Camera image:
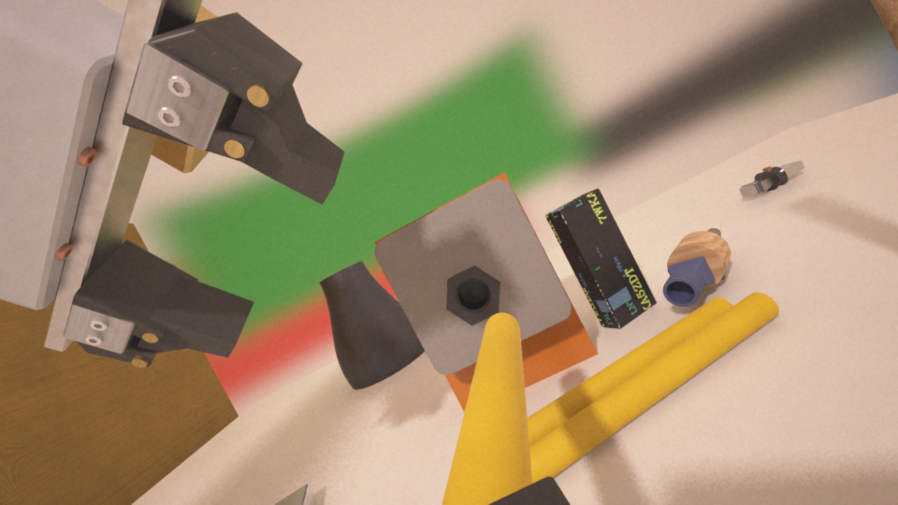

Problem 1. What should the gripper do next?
Tilt the gripped pipe's tail end 4° right, pivoting on its leading end. Shift the gripped pipe 13 mm left and 2 mm up in the image. Then slide it straight in.
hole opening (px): (473, 295)
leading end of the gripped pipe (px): (502, 329)
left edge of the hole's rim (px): (458, 295)
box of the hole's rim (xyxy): [458, 281, 487, 310]
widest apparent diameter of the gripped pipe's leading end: 35 px
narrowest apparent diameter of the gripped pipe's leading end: 33 px
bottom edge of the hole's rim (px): (472, 310)
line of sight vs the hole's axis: 11°

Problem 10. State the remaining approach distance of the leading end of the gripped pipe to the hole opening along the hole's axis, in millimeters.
Hard to tell from nearly end-on: roughly 46 to 68 mm. A look from the side would help.
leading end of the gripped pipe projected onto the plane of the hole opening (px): (497, 299)
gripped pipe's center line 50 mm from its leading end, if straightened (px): (511, 383)
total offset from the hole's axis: 13 mm
